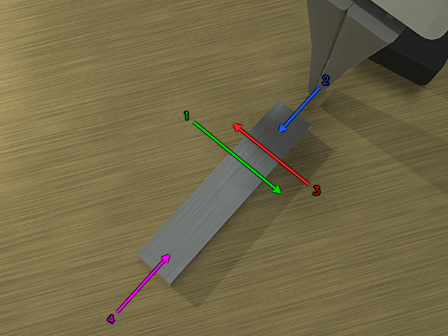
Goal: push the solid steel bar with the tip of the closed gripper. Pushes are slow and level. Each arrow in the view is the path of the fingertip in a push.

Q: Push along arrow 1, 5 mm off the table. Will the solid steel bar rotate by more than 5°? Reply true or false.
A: true
